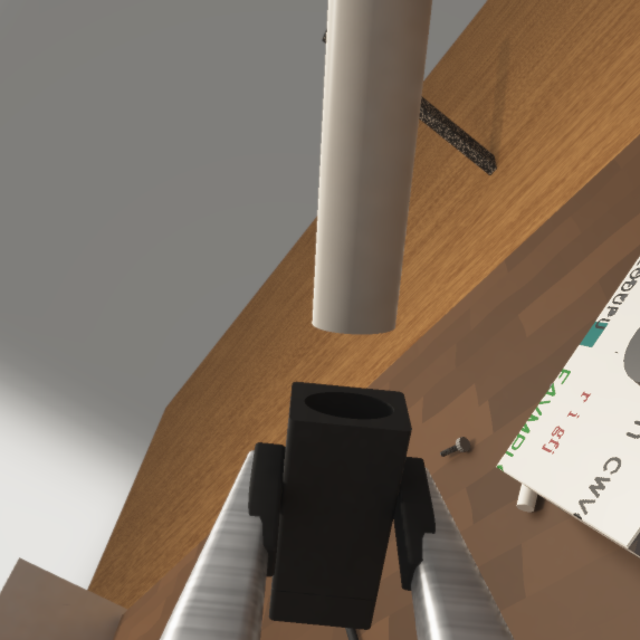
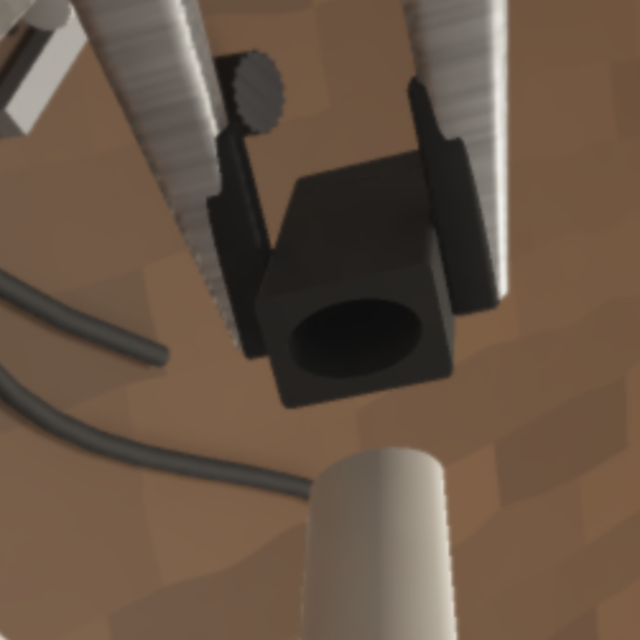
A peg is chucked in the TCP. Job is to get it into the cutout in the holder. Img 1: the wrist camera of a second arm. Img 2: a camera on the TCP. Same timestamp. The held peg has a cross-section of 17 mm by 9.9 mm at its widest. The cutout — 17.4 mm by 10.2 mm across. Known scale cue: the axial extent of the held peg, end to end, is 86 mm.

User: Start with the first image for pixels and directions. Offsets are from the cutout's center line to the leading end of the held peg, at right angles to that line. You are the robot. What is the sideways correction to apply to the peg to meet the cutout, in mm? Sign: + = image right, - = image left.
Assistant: +1 mm

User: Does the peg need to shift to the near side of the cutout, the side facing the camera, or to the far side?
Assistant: near

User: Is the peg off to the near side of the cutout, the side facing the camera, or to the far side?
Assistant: far

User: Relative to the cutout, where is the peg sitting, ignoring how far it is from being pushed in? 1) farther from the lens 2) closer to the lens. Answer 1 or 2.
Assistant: 1

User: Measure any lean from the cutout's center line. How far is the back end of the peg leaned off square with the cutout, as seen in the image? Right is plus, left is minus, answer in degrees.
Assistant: -3°
